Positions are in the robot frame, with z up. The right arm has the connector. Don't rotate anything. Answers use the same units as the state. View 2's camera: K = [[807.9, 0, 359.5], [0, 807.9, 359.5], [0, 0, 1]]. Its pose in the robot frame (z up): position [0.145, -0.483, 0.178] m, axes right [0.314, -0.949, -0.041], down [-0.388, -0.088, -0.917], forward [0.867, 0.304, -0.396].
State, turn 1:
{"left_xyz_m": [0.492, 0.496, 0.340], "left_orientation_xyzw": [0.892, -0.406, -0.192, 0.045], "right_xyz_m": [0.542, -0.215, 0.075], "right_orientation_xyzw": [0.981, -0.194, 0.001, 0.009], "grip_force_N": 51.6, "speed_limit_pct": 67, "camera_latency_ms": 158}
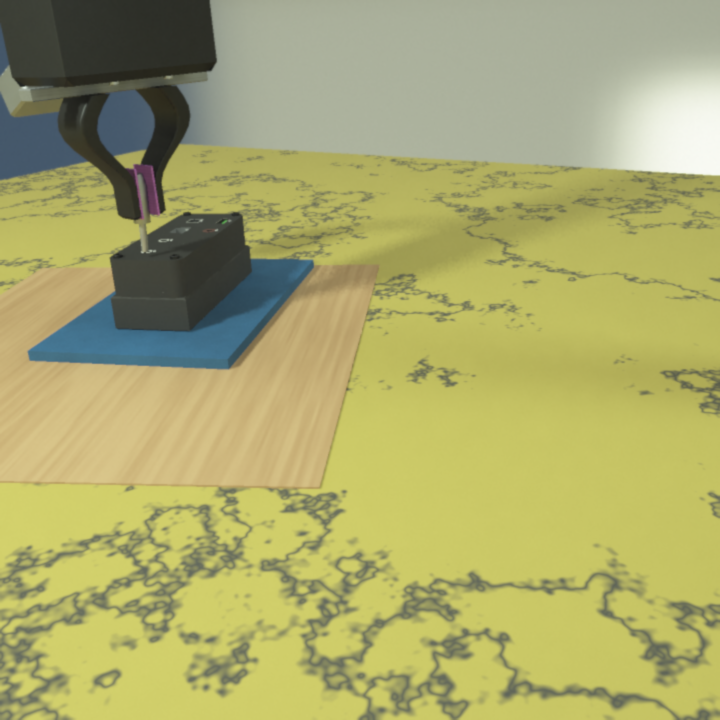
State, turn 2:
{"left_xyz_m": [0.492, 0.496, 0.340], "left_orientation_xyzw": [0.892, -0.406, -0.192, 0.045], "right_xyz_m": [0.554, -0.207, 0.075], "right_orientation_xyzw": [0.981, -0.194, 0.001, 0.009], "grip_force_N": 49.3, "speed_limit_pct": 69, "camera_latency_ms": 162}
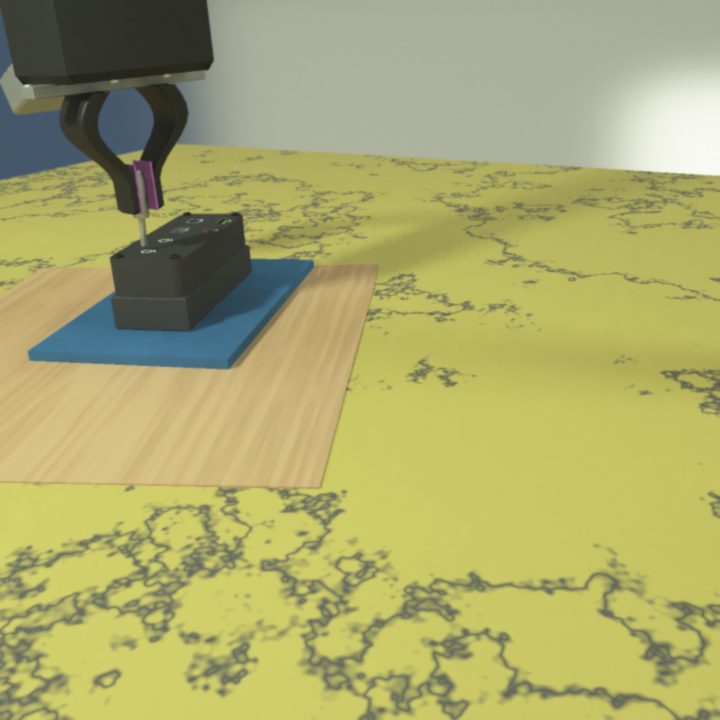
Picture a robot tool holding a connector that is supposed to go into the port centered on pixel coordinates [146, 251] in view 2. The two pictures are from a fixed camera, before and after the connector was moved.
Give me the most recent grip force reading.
49.3 N
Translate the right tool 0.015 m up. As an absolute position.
[0.554, -0.207, 0.090]
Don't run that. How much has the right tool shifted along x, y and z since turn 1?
[0.012, 0.008, 0.000]
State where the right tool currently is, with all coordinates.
[0.554, -0.207, 0.075]
